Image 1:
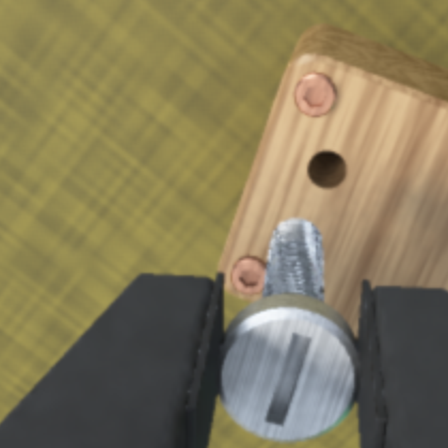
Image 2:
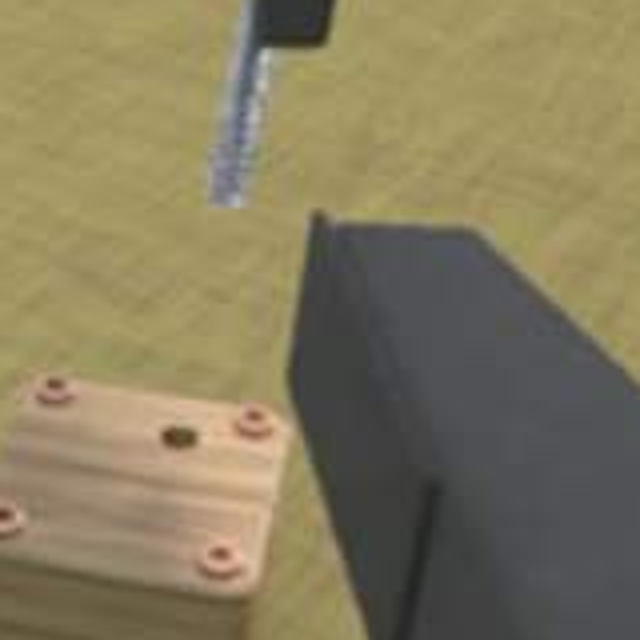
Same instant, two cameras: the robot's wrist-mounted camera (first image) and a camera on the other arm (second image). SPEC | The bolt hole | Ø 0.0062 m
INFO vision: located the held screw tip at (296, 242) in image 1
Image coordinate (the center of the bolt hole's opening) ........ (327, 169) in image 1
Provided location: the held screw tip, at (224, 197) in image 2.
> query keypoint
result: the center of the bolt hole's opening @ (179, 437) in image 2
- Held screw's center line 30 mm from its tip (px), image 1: (290, 339)
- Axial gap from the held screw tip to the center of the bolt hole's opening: 42 mm
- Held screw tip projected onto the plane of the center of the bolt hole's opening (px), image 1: (317, 142)
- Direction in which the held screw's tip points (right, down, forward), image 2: [-0.07, 0.79, 0.60]

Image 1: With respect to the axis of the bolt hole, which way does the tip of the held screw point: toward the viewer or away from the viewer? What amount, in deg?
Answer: Away, 6 deg
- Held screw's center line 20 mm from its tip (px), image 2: (249, 75)

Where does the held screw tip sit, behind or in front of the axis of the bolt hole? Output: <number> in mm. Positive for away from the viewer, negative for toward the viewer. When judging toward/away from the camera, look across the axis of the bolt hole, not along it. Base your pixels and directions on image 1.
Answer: -4

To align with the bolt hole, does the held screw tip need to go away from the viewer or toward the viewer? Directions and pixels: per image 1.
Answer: Away
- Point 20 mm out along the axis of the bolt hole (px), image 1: (319, 213)
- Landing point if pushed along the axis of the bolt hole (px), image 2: (206, 430)
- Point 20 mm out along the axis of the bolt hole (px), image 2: (186, 332)

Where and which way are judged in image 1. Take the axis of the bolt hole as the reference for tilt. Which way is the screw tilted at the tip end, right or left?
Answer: Left

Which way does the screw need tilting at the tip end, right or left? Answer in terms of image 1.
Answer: Right

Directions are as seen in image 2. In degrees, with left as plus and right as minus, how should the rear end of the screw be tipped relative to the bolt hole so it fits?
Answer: +6°

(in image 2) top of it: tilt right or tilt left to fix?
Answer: left

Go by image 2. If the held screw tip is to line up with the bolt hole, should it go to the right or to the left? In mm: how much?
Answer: Left, 4 mm

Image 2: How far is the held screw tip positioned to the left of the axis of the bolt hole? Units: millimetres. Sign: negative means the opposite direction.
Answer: -4
